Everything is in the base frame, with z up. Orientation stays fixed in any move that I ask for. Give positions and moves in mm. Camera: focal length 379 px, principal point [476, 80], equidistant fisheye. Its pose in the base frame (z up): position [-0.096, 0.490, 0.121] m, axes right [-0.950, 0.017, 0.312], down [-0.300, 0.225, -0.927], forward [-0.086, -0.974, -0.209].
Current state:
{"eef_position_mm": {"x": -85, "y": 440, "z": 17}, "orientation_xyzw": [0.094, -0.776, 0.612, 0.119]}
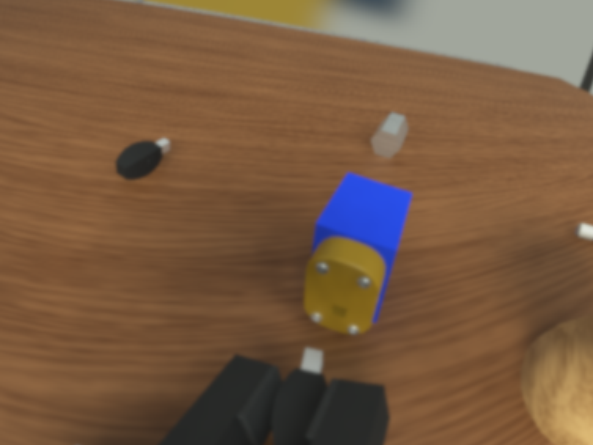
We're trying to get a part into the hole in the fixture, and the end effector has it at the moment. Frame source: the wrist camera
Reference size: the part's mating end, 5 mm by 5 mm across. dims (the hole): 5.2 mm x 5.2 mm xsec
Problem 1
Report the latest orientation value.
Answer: [0.094, -0.776, 0.612, 0.119]

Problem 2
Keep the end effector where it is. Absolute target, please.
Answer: {"x": -85, "y": 440, "z": 17}
